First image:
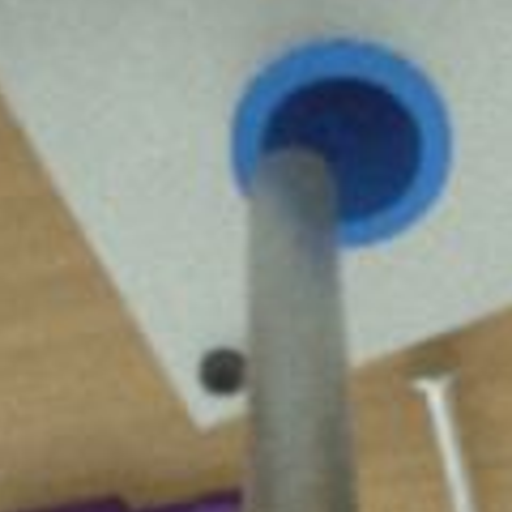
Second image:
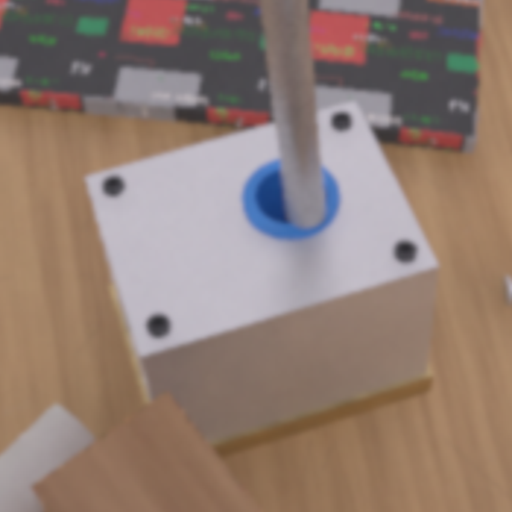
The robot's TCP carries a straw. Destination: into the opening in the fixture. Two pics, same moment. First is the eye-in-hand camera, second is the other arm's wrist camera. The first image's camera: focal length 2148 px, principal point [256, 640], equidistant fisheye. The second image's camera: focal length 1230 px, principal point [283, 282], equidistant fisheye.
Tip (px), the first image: [291, 188]
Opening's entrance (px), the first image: [341, 150]
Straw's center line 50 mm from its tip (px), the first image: [299, 439]
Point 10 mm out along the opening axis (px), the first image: [341, 194]
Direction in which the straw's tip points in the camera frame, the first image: [0.00, -0.57, 0.82]
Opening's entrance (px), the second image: [290, 194]
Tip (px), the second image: [306, 212]
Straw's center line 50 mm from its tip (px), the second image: [287, 41]
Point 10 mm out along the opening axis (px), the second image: [289, 165]
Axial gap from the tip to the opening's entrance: 0 mm
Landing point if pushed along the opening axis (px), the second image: [306, 213]
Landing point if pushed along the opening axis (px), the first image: [291, 186]
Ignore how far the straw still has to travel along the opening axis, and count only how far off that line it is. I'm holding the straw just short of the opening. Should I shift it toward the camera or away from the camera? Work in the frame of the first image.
I should shift it toward the camera.
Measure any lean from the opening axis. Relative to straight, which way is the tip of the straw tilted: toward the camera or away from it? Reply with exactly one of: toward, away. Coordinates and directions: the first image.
away
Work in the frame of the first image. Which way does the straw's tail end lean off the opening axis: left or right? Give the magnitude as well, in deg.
Right, 1.5°
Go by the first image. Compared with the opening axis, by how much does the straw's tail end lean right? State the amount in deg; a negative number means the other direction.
+1.5
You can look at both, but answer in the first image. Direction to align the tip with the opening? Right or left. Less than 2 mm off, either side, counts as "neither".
Right
